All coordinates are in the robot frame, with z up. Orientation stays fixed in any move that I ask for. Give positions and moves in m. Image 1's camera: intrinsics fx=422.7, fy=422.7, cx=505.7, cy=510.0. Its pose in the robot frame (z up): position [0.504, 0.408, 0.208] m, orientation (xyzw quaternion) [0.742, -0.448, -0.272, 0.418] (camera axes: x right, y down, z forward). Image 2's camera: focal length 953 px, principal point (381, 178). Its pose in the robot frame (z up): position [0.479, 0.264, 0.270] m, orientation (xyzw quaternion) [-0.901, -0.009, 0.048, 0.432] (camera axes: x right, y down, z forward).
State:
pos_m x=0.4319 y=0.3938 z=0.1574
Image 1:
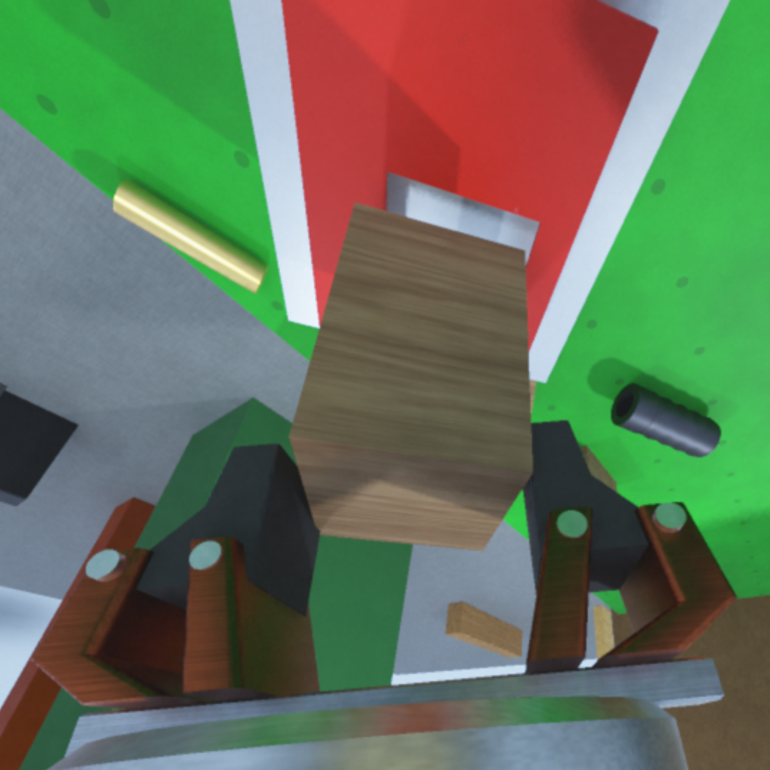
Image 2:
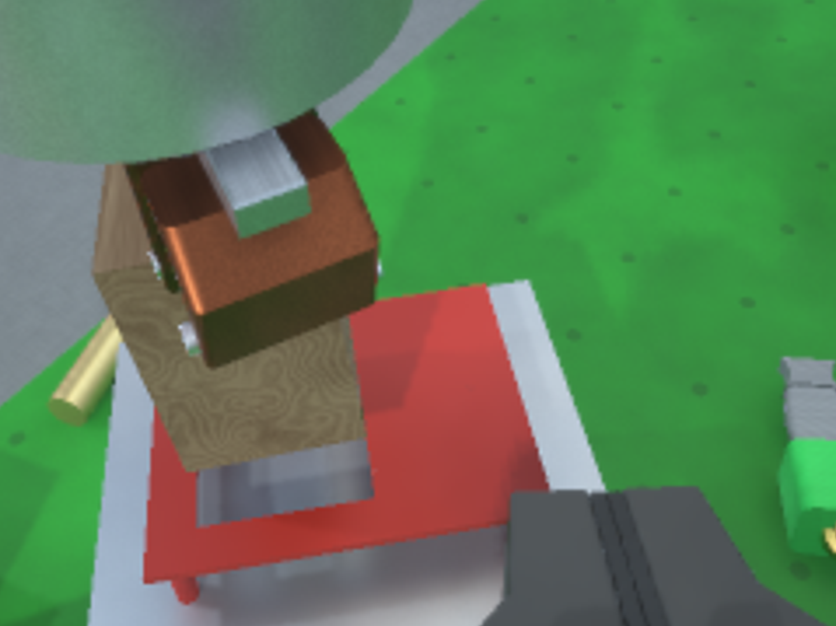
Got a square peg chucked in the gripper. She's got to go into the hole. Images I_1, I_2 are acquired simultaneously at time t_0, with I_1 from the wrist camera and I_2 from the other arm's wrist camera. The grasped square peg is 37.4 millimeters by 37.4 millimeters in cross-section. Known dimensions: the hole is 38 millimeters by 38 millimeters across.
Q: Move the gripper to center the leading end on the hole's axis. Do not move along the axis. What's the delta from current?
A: x=0.0003 y=-0.0039 z=0.0000
